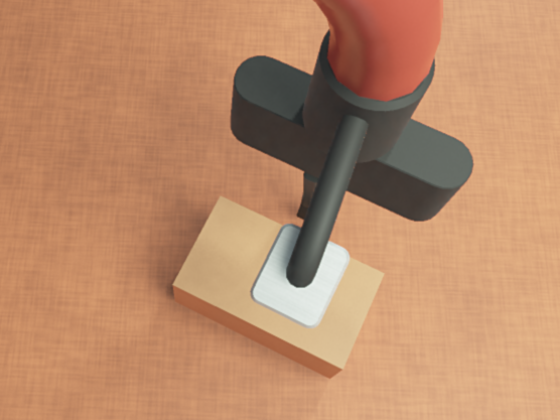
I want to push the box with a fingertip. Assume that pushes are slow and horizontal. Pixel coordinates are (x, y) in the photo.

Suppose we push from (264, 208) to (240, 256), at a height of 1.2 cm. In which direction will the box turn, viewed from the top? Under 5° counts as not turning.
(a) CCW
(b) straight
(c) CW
a
